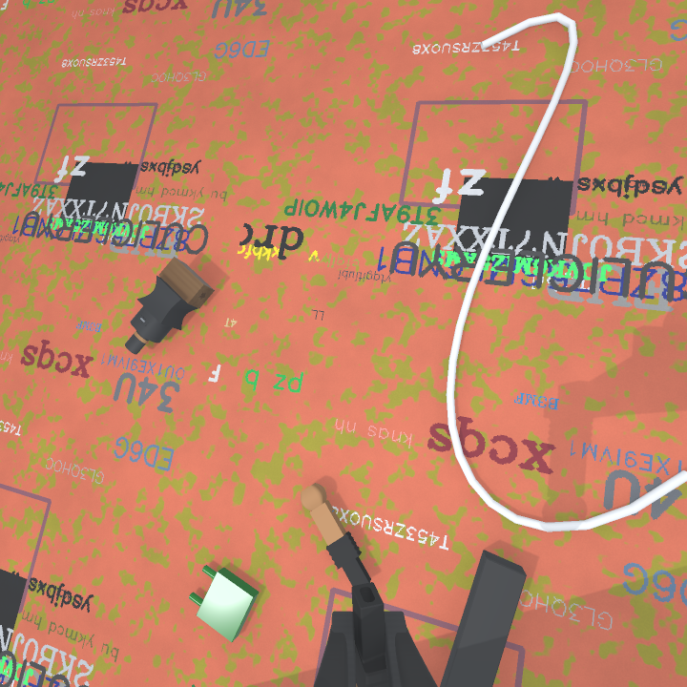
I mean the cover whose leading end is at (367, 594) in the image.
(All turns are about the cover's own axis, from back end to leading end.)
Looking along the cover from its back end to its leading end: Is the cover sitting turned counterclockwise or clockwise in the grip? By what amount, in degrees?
Clockwise, 13°

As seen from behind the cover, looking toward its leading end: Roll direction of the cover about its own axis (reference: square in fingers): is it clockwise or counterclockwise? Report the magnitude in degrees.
Clockwise, 13°
